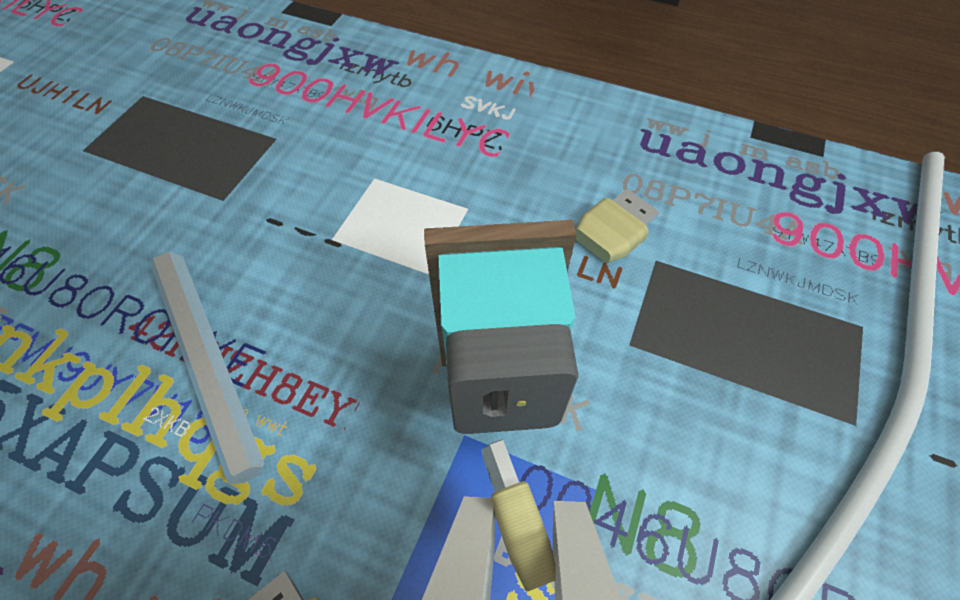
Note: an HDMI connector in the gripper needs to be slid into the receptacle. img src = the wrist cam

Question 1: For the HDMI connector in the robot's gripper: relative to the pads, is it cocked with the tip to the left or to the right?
Left
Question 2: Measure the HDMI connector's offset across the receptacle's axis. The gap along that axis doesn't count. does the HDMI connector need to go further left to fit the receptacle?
no
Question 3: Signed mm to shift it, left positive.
-1.4 mm
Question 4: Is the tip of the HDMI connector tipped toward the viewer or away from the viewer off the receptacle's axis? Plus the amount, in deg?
3° toward
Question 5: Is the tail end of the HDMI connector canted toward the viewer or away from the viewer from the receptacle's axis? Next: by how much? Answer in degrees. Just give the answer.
3° away
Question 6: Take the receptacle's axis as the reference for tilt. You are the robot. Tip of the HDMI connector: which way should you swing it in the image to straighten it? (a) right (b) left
a
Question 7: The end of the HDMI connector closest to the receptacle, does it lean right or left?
It leans left.
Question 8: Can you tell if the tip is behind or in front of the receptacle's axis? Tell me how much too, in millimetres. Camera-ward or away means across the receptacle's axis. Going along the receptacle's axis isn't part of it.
6.0 mm behind
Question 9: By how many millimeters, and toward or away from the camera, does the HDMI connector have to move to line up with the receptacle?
6.0 mm toward the camera.
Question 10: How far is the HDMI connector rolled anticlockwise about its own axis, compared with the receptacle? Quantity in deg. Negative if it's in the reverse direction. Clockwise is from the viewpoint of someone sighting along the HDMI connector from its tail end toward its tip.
3
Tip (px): x=492, y=450
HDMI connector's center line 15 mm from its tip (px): x=519, y=524
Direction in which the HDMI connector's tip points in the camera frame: [-0.34, -0.83, 0.45]
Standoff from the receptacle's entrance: 7.6 mm
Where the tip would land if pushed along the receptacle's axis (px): x=489, y=415
